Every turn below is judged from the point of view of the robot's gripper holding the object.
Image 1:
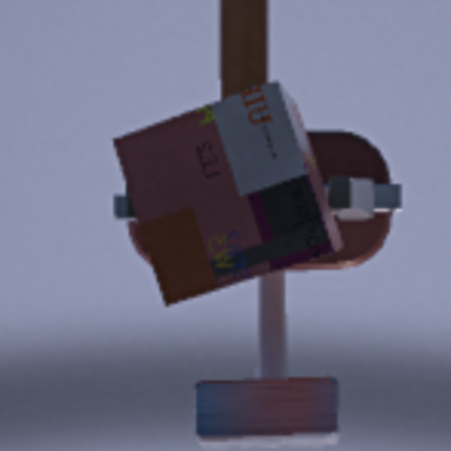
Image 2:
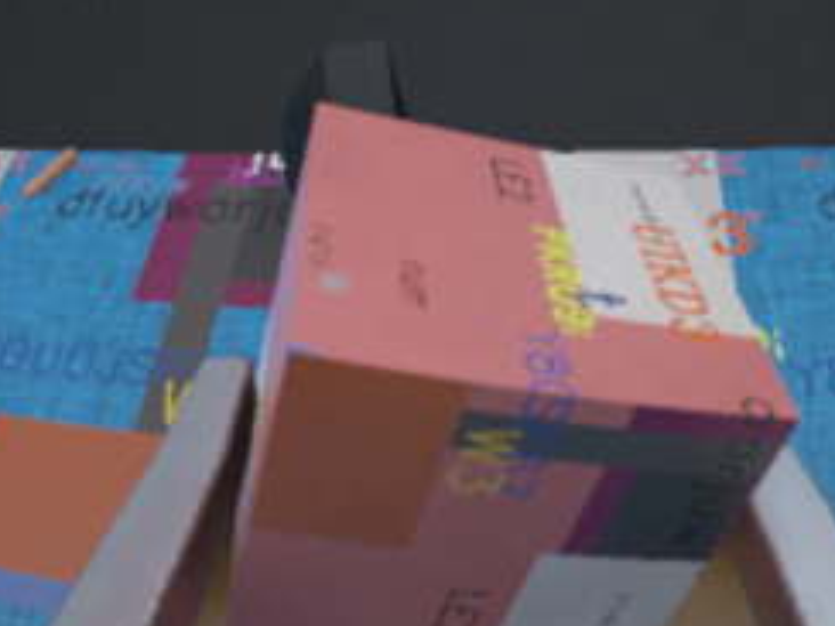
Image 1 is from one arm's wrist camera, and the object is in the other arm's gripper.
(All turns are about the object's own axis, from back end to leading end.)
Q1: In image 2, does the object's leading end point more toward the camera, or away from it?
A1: Away
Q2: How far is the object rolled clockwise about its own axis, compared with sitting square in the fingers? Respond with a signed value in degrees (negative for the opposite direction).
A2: 16
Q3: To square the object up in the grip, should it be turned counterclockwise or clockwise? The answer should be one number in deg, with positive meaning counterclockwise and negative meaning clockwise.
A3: 16
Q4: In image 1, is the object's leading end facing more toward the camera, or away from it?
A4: Toward
